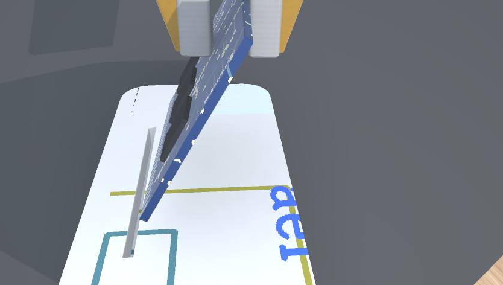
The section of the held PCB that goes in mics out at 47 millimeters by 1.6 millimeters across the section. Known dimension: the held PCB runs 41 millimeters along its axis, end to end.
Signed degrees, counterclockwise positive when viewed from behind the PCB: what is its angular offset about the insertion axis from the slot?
-3
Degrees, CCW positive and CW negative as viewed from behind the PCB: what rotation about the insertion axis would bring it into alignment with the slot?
3°
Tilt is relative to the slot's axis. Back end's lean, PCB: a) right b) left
a
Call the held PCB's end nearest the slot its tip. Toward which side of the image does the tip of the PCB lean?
Left
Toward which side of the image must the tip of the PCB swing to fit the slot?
Right
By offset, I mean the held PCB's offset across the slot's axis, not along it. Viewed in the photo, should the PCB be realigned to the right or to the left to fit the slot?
Left
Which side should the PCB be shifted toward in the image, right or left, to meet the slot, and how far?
Left, 5 mm
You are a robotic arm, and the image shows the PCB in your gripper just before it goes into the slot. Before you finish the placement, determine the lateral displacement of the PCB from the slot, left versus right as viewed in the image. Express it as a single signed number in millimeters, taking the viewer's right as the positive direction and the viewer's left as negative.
+5 mm
